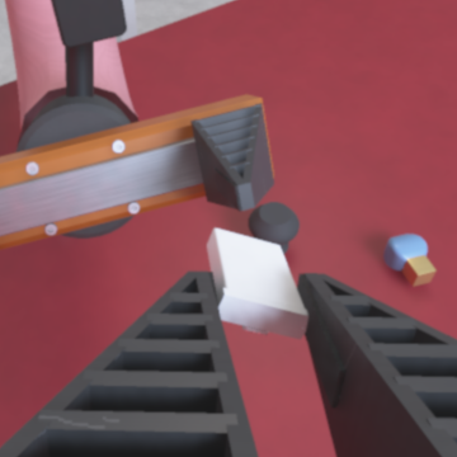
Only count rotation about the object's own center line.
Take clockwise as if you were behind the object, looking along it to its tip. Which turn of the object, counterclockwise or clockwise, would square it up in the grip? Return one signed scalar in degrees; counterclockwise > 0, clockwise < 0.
16
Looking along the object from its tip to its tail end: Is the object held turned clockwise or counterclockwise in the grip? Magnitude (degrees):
counterclockwise, 16°
